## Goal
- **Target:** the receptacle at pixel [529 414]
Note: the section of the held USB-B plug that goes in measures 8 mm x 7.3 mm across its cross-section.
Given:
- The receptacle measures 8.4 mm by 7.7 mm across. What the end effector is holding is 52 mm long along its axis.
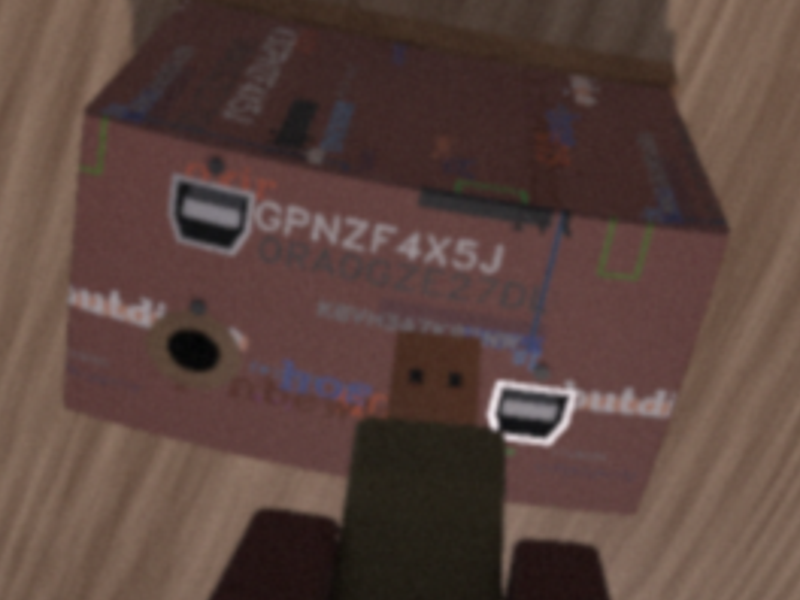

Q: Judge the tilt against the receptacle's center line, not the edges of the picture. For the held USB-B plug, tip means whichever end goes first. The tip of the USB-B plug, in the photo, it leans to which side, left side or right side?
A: right

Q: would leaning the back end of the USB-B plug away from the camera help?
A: no

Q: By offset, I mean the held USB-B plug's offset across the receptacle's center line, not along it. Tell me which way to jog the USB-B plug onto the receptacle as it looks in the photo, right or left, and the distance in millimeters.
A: Right, 10 millimeters

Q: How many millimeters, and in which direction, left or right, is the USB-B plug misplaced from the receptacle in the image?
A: 10 mm, left

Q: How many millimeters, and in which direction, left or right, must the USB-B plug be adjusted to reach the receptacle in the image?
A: 10 mm, right

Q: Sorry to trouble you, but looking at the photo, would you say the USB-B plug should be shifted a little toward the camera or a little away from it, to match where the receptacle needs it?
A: away

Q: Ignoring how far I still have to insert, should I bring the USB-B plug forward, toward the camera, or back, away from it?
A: I should bring it back.
